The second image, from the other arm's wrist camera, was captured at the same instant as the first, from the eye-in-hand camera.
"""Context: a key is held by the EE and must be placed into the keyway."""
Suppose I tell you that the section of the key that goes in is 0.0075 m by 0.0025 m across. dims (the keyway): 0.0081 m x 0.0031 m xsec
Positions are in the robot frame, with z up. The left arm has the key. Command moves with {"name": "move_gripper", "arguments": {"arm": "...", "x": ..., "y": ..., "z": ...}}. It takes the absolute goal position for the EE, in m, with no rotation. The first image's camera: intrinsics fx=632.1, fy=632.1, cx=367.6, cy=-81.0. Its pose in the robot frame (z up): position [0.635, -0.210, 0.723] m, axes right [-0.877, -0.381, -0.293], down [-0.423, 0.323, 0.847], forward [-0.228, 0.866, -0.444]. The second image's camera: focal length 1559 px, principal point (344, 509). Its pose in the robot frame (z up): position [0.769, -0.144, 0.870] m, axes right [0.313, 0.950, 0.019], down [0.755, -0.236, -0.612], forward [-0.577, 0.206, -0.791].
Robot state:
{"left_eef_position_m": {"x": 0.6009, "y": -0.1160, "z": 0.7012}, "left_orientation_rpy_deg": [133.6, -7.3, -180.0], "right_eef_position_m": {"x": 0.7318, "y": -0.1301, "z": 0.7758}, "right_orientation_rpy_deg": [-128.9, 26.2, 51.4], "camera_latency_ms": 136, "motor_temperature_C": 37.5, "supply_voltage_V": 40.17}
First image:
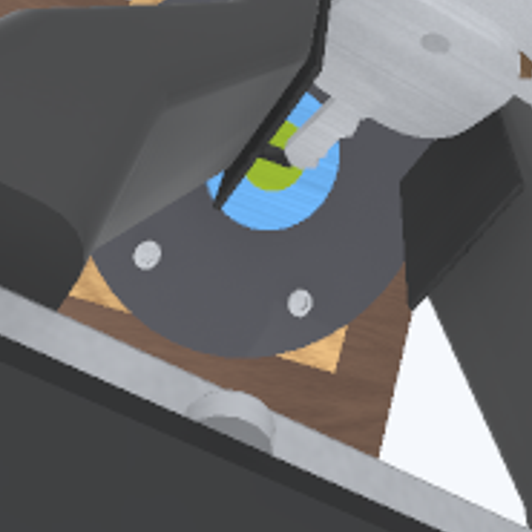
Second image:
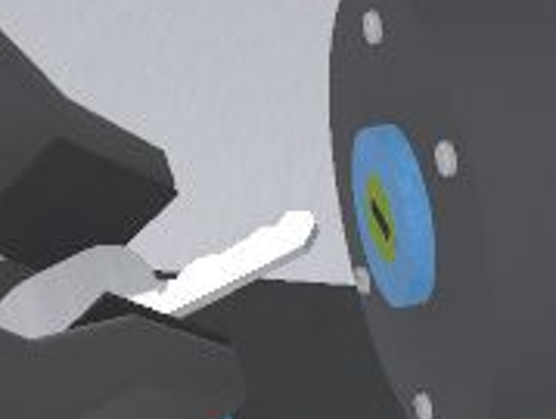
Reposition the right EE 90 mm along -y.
{"name": "move_gripper", "arguments": {"arm": "right", "x": 0.7318, "y": -0.2201, "z": 0.7758}}
